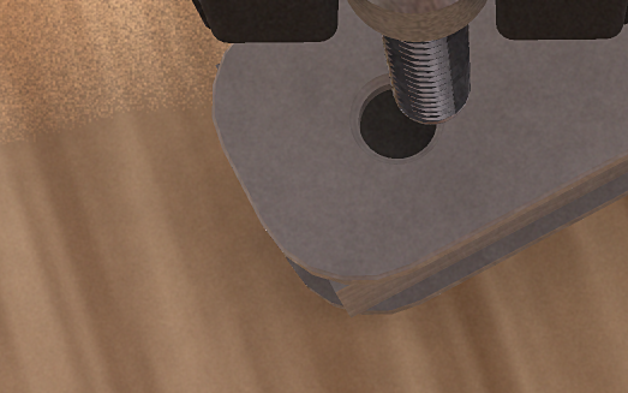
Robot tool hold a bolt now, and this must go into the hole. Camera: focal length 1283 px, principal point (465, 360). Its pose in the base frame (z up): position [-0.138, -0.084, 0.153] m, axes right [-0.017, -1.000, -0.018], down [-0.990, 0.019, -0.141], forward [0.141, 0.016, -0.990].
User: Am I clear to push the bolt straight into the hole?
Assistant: Not yet. Shift the bolt 4 mm to the left and 1 mm away from the viewer. Then guide it straight in.

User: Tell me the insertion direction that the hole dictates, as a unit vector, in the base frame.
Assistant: [0.00, 0.00, -1.00]

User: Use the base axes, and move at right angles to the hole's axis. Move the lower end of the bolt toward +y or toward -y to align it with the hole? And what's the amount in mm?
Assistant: +y, 4 mm

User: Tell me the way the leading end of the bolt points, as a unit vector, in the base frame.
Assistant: [-0.02, 0.00, -1.00]

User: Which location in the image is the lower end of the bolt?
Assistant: (431, 88)

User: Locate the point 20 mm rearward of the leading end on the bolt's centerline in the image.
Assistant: (421, 1)

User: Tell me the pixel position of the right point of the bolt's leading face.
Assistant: (469, 82)

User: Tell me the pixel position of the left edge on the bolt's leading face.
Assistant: (393, 94)

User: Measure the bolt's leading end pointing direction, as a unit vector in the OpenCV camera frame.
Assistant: [0.02, 0.16, 0.99]

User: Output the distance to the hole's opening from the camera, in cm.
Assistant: 14.0 cm

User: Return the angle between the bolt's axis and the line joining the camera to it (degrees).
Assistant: 21 deg

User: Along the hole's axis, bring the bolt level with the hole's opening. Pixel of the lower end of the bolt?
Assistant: (435, 118)
